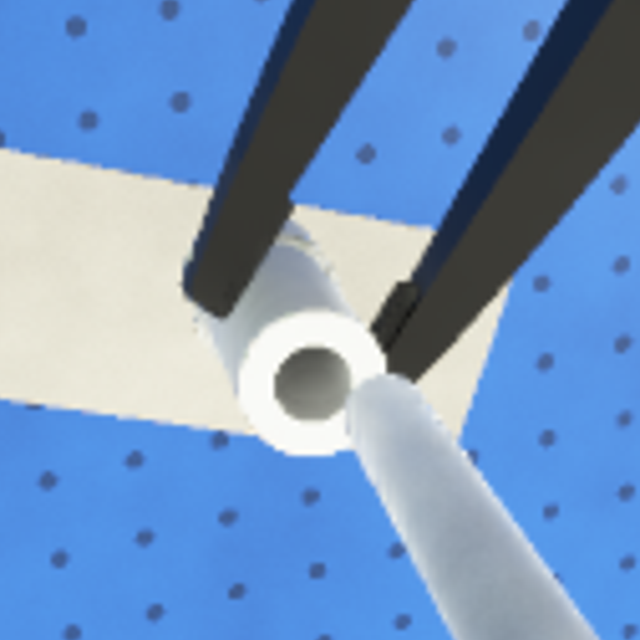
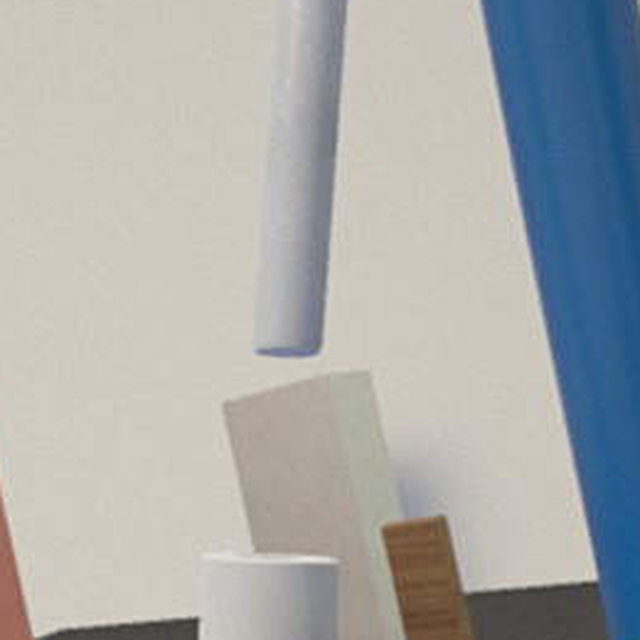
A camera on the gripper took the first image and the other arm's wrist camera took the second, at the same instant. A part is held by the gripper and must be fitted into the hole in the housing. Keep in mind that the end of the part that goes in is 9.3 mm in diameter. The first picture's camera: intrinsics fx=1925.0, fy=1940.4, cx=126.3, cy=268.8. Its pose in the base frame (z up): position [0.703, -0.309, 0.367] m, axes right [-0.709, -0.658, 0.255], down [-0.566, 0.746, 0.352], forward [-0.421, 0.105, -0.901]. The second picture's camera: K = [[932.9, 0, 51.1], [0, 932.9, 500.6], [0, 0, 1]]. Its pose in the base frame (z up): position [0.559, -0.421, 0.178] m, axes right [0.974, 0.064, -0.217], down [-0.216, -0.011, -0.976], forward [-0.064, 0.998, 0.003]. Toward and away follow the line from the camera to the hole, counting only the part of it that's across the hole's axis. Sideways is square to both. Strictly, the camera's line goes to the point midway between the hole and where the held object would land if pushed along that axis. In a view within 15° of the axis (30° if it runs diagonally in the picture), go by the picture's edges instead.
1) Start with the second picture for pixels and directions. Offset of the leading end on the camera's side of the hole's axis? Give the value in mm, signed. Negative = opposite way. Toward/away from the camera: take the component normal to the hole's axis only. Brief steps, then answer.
The second picture: leading end at x=286, y=352, hole at x=269, y=556
The first picture: leading end at x=383, y=413, hole at x=313, y=384
Let g be the gap along the axis, d the offset away from the second picture's camera, and s the offset to the right in the second picture
s ≈ 1.5 mm
In the second picture it looks 27.5 mm out along the axis: 1.0 g + 0.05 d = 27.5
In the first picture it looks 5.1 mm across the axis (right is positive): -0.99 d - 0.16 s = 5.1
Solving: g = 27.8 mm, d = -5.4 mm
Final answer: 5.4

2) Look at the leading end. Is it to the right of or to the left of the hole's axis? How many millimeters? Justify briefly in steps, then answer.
Leading end at x=286, y=352, hole at x=269, y=556
Gap along the axis ≈ 27.7 mm
Pushed straight in, it lands at x=280, y=559
Its miss has a component of 11.6 px to the right
Scale that way ≈ 7.49 px/mm
Offset = 11.6 / 7.49 = 1.5 mm
Final answer: 1.5 mm right
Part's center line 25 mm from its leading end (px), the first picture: x=425, y=481
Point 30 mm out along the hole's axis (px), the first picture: x=356, y=461
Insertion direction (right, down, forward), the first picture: [-0.06, -0.22, 0.97]
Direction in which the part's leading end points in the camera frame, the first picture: [-0.03, -0.19, 0.98]
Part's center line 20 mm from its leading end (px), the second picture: x=297, y=204
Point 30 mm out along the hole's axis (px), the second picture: x=275, y=343
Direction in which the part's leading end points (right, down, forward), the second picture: [-0.07, 1.00, 0.00]
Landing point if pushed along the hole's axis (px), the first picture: x=340, y=347
